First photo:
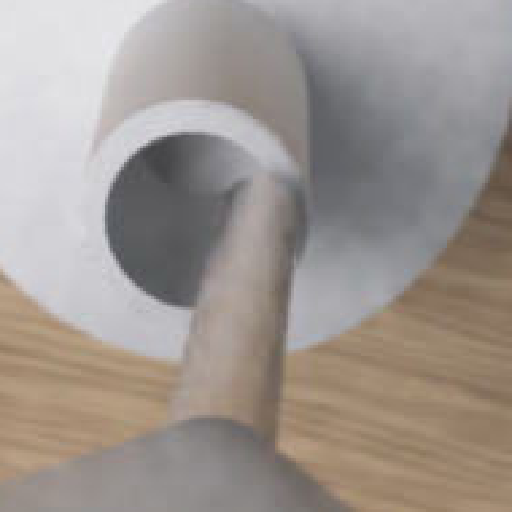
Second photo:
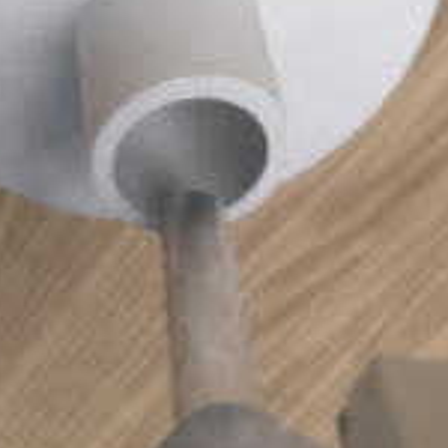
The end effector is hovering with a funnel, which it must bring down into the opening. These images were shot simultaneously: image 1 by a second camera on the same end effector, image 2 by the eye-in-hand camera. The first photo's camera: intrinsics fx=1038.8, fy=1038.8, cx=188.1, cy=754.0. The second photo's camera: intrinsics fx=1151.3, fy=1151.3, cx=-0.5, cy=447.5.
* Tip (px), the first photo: [258, 214]
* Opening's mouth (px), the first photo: [193, 226]
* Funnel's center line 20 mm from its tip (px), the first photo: [236, 344]
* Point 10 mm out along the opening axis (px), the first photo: [188, 281]
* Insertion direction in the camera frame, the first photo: [0.06, -0.82, 0.57]
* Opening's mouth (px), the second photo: [190, 162]
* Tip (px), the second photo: [192, 217]
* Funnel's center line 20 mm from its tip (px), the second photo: [208, 331]
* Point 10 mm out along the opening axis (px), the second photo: [200, 222]
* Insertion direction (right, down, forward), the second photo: [-0.02, -0.81, 0.59]
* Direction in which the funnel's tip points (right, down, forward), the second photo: [0.02, -0.76, 0.65]
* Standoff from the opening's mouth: 1.8 mm
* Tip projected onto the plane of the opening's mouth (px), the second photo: [190, 206]
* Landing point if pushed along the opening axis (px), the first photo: [259, 205]
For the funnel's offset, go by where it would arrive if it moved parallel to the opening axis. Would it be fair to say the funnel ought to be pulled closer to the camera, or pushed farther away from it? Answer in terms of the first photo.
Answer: pushed
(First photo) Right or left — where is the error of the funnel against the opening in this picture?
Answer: Right
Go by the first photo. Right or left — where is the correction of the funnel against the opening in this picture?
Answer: Left
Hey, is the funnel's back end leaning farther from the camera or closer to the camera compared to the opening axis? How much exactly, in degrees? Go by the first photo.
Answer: 4 deg farther
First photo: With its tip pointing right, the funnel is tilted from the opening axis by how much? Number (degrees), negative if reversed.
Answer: 4
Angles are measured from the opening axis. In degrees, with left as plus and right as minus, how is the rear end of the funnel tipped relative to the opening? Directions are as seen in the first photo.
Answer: +4°
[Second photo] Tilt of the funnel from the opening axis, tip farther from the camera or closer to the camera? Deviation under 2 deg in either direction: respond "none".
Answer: Farther
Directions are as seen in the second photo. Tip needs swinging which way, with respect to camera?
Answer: Toward the camera.
